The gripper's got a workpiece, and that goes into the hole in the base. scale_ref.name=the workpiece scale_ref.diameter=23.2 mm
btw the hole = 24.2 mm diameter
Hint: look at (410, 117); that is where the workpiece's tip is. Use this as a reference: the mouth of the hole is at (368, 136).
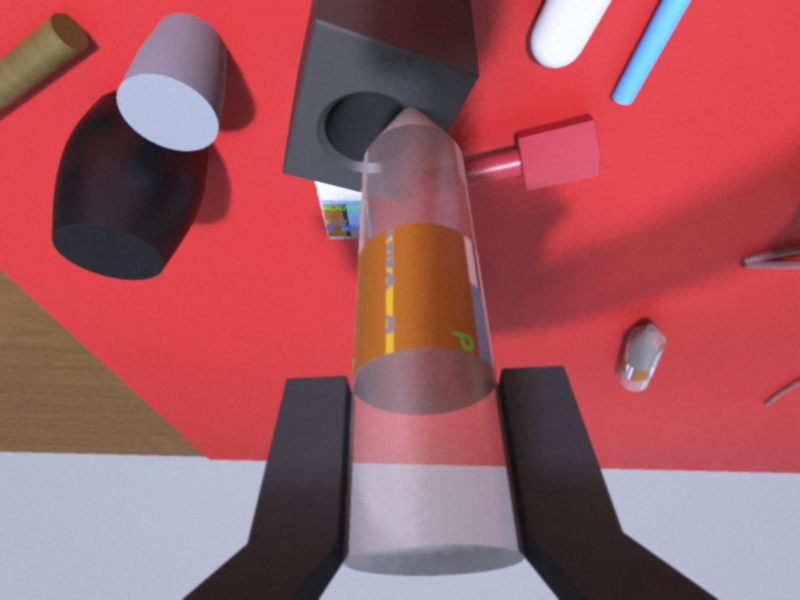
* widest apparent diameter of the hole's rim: 89 px
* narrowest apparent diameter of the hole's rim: 69 px
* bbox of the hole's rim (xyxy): [324, 98, 412, 168]
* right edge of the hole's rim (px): (412, 137)
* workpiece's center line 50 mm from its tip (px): (417, 263)
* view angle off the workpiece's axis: 32 degrees
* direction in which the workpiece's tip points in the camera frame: [-0.02, -0.80, 0.61]
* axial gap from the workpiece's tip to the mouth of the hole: 1.5 mm
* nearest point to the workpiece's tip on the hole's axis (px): (368, 140)
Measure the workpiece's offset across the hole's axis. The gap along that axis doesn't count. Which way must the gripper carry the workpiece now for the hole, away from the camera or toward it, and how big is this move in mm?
Away from the camera, 7.7 mm.
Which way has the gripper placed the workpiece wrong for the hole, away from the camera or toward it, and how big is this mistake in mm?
Toward the camera, 7.7 mm.
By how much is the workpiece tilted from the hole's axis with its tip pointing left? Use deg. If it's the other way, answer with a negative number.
1
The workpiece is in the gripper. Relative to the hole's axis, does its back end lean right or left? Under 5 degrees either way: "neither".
neither
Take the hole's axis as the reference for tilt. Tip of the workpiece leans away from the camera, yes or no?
Yes
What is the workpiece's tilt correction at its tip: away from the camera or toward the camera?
The tip needs 8° toward the camera.
